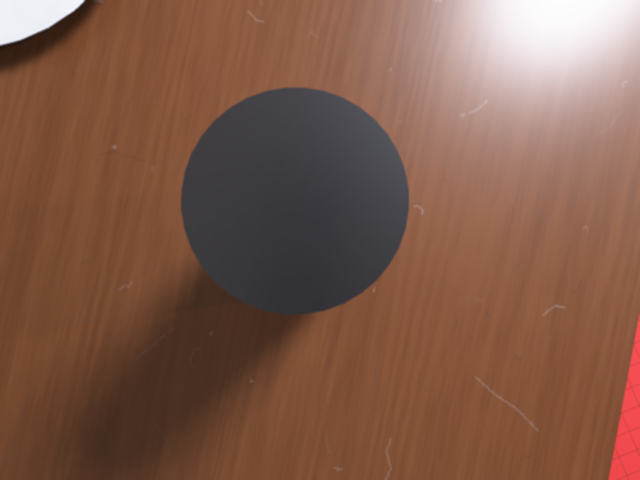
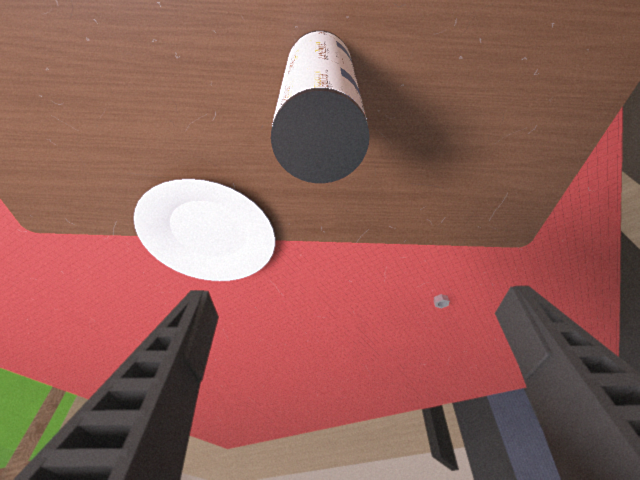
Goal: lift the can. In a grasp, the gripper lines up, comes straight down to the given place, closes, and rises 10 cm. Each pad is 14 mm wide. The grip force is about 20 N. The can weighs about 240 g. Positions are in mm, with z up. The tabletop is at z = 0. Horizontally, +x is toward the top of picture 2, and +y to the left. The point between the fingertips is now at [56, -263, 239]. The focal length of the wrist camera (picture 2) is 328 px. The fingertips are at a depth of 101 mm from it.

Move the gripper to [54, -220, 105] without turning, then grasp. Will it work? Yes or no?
No

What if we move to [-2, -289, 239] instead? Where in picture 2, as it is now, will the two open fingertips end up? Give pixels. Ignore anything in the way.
[304, 384] and [510, 382]

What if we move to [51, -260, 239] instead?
[210, 313] and [487, 309]

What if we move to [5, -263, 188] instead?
[258, 281] and [425, 279]

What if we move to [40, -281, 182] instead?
[288, 224] and [477, 221]

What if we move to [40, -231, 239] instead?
[129, 331] and [388, 328]

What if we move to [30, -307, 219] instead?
[348, 301] and [566, 298]

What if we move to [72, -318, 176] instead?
[374, 154] and [588, 150]

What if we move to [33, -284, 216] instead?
[292, 290] and [510, 287]
